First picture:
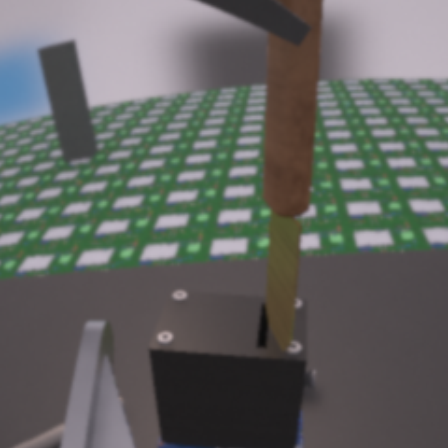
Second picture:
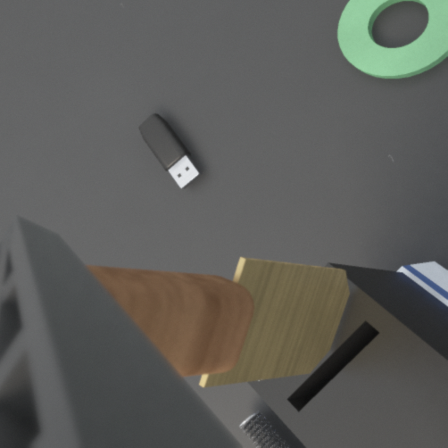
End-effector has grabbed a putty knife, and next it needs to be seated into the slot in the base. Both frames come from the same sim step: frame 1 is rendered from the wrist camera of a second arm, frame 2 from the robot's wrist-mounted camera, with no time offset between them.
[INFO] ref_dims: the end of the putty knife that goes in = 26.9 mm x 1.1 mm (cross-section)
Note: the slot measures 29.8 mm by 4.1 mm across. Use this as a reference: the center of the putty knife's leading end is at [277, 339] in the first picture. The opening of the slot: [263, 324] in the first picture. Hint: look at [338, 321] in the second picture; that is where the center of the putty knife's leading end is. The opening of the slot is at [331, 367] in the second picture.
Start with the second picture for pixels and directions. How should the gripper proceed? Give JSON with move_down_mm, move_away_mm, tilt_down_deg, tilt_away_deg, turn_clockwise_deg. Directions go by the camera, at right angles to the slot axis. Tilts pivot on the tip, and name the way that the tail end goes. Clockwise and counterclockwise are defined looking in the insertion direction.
{"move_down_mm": 11.1, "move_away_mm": 4.8, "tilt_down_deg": 0, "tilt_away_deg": 0, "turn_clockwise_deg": 22}
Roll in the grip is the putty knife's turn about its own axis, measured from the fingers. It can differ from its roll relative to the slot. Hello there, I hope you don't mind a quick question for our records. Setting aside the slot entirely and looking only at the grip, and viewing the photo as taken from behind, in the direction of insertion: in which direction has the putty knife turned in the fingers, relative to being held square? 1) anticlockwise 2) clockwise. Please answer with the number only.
1
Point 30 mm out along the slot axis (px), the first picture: [266, 260]
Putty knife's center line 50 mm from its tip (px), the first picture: [284, 222]
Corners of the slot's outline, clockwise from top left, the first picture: [261, 303], [270, 304], [266, 348], [255, 347]
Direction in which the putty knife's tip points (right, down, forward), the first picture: [-0.01, 0.80, 0.59]
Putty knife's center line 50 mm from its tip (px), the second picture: [235, 322]
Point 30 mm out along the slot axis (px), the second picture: [274, 374]
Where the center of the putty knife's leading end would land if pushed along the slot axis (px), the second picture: [340, 321]
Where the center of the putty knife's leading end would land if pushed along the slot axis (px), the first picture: [276, 342]
